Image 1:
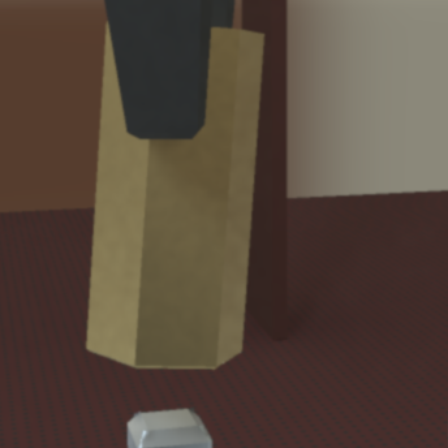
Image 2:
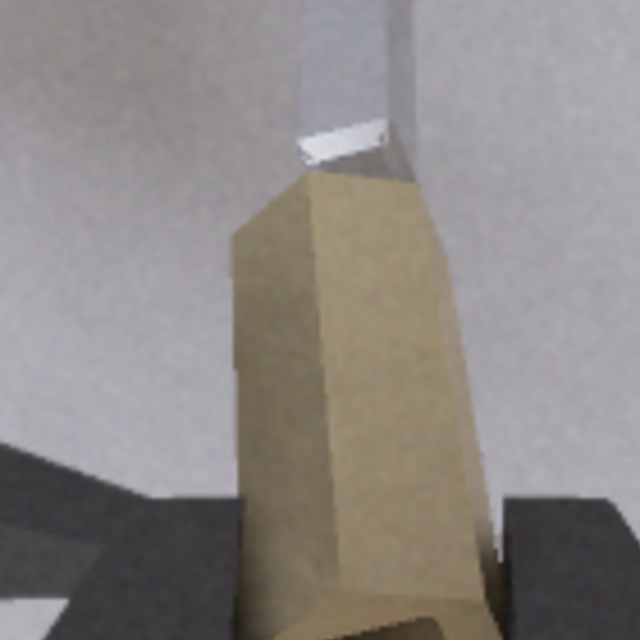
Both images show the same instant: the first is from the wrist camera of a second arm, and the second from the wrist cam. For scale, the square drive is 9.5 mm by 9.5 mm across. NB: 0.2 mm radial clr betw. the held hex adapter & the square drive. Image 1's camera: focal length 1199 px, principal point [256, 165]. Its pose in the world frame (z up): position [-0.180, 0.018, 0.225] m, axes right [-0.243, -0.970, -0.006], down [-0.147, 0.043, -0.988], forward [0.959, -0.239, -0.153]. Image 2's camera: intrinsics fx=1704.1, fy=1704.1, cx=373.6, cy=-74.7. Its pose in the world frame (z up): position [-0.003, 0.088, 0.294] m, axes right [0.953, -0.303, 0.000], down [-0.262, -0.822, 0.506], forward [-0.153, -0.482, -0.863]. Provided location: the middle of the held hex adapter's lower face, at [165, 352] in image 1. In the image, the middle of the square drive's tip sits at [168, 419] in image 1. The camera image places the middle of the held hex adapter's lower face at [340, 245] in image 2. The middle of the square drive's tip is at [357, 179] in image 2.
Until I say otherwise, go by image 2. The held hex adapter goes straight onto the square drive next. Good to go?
No. Swing the held hex adapter's rear end 5 deg left and 4 deg to the near side, pivoting on its leading end. Move the held hex adapter 1.4 mm right. Then push it straight on.
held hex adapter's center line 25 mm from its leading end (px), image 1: [178, 153]
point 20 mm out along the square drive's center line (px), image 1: [166, 266]
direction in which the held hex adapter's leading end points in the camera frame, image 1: [-0.07, 1.00, 0.07]
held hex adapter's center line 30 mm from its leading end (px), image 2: [369, 539]
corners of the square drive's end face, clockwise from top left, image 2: [304, 157], [385, 136], [410, 200], [331, 220]
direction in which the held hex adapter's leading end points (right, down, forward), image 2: [-0.09, -0.56, 0.82]
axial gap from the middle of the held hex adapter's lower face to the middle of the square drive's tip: 9.3 mm
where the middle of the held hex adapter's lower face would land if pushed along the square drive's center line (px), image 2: [342, 178]
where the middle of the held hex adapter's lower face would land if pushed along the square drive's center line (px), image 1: [166, 423]
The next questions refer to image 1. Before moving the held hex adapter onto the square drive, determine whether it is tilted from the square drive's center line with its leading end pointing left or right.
left
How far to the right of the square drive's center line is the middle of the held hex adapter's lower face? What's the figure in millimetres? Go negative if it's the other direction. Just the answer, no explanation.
-0.3
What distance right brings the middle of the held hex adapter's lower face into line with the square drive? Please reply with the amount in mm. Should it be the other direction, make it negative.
0.3
